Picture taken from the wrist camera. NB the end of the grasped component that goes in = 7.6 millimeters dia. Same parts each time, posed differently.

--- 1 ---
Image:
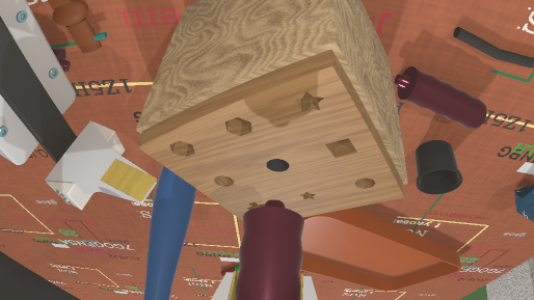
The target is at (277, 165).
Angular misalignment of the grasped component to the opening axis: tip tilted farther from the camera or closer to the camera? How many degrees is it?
0 degrees
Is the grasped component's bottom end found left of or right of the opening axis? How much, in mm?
0.0 mm
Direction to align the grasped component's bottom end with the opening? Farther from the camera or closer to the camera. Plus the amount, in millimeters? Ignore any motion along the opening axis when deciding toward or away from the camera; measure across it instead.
0.0 mm
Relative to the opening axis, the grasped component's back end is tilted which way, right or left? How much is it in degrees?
0 degrees

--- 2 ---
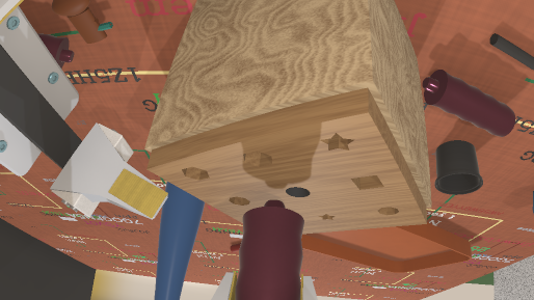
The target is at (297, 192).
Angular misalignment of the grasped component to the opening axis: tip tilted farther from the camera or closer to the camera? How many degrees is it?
6 degrees farther
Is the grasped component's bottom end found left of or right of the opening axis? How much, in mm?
7.6 mm left
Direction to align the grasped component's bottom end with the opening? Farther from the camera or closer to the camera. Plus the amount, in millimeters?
2.7 mm closer
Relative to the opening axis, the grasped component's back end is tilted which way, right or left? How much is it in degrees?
2 degrees right

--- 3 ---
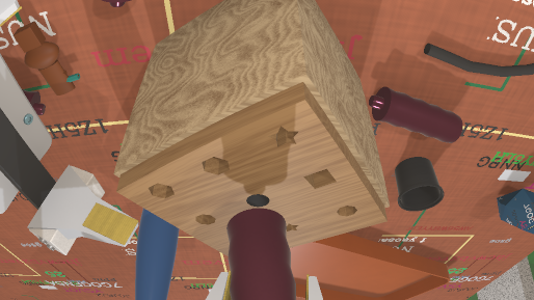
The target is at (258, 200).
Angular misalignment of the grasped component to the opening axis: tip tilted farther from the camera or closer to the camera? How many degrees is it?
10 degrees farther
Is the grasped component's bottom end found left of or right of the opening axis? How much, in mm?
1.0 mm left
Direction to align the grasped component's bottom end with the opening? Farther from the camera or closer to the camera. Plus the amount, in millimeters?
1.3 mm closer
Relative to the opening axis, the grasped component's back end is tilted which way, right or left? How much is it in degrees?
5 degrees right

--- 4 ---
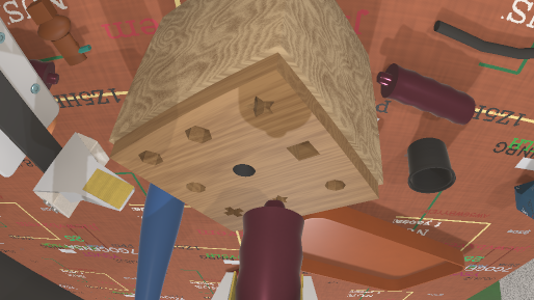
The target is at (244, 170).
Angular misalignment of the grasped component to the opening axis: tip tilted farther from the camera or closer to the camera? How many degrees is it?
0 degrees
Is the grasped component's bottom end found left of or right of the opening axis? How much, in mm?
12.4 mm right
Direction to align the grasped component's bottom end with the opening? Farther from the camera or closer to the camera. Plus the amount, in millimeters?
2.6 mm farther
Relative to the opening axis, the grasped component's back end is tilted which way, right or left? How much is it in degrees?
0 degrees

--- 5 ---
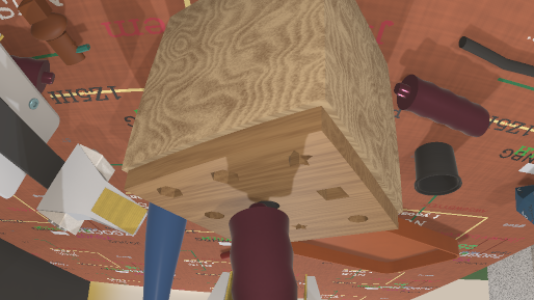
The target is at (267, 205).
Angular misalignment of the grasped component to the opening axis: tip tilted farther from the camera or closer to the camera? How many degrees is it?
12 degrees farther
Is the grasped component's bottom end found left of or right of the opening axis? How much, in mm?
3.6 mm left
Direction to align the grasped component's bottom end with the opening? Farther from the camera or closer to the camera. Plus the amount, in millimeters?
1.2 mm farther
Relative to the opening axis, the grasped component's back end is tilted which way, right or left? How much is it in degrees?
8 degrees right

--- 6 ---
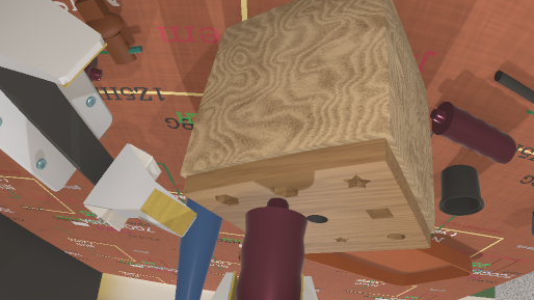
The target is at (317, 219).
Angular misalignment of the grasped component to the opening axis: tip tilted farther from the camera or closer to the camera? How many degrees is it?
0 degrees
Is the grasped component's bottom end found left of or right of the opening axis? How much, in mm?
15.0 mm left
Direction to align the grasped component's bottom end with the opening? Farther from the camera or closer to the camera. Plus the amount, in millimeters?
18.1 mm farther
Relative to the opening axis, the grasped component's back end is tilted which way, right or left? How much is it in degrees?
2 degrees right

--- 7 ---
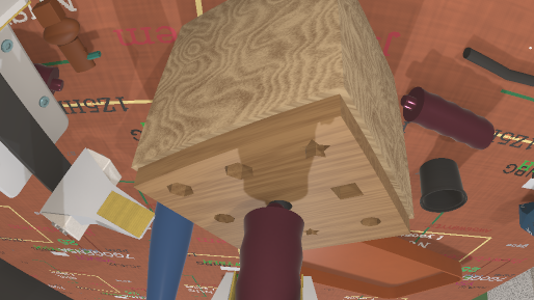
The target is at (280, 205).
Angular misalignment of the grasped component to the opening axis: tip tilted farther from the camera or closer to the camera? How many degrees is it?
6 degrees farther
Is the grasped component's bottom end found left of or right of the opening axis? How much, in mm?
1.7 mm left
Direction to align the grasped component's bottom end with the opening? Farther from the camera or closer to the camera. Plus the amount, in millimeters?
0.8 mm closer
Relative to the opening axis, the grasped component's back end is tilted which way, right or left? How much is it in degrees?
1 degree left

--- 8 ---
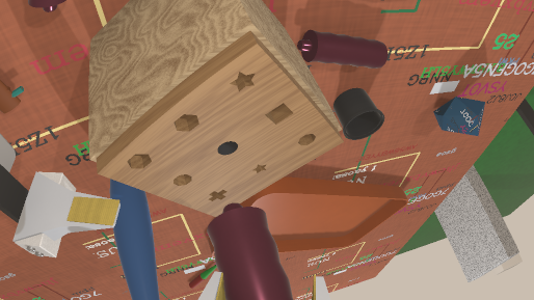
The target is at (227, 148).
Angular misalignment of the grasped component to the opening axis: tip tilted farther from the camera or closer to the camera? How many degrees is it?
2 degrees farther
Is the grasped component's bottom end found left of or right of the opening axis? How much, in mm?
5.1 mm left
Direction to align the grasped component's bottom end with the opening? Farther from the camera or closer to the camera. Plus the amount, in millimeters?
5.4 mm farther
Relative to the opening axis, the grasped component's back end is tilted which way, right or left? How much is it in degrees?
0 degrees
